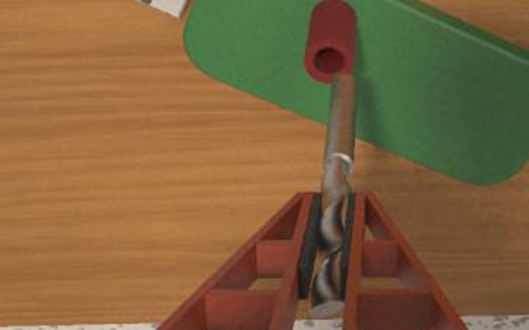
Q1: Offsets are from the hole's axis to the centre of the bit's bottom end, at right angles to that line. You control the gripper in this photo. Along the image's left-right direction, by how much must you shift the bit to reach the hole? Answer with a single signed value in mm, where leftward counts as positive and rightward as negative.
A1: +3.8 mm
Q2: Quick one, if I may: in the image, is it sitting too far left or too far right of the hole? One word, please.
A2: right
